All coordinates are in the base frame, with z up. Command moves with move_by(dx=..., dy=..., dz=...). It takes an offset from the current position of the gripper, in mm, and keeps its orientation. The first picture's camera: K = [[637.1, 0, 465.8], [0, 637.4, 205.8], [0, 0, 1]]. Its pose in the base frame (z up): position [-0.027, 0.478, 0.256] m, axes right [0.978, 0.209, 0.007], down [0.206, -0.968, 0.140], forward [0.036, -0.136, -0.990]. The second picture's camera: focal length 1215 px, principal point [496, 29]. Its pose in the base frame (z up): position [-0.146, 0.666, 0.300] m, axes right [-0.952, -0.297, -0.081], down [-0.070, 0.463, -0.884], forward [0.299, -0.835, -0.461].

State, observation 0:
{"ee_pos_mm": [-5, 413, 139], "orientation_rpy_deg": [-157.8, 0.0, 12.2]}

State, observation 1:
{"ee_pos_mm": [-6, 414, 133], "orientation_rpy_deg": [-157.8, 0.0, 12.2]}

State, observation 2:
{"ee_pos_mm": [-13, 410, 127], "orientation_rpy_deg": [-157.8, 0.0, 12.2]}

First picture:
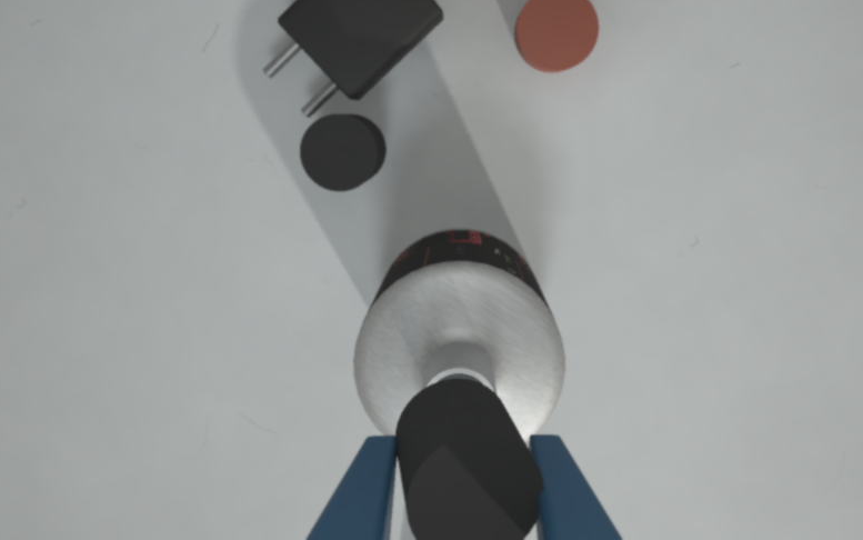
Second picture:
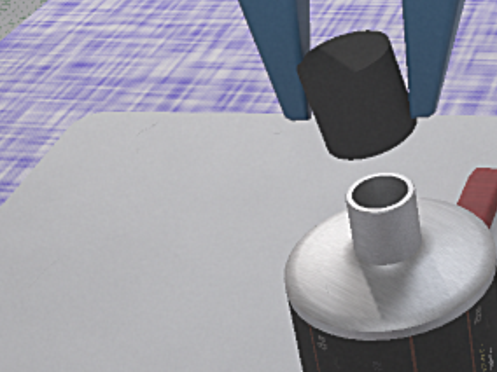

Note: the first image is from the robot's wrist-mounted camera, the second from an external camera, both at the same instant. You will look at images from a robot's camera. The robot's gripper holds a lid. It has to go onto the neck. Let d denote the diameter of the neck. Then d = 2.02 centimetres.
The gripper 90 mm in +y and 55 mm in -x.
move_by(dx=-55, dy=90, dz=0)
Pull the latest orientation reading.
[-157.8, 0.0, 12.2]
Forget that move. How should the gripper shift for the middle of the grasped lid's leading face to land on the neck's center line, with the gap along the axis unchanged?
move_by(dx=2, dy=-3, dz=0)
